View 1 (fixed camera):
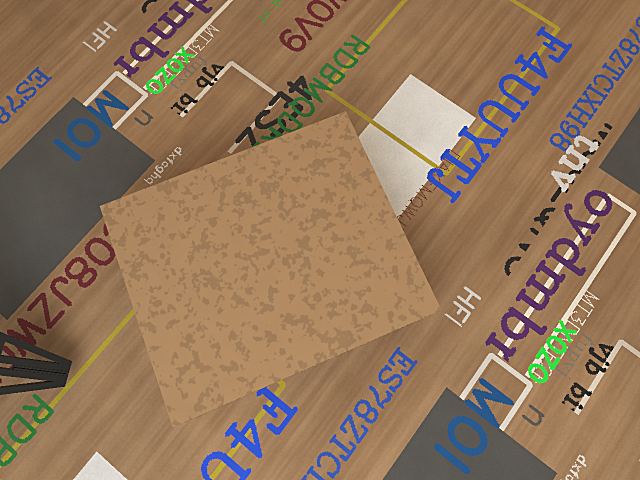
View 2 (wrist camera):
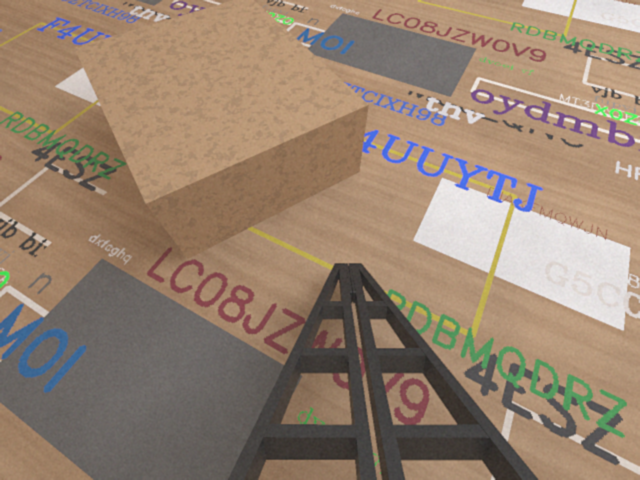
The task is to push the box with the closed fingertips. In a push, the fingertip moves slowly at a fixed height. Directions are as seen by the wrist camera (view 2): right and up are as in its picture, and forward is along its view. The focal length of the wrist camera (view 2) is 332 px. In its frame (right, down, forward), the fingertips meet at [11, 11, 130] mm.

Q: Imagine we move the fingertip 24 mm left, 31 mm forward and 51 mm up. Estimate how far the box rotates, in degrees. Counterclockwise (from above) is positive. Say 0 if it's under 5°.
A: 8

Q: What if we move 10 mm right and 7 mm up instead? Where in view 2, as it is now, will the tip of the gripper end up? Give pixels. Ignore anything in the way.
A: [374, 249]

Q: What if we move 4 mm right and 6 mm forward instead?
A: [356, 267]

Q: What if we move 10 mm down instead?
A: [347, 292]

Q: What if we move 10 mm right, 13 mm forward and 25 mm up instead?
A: [369, 207]
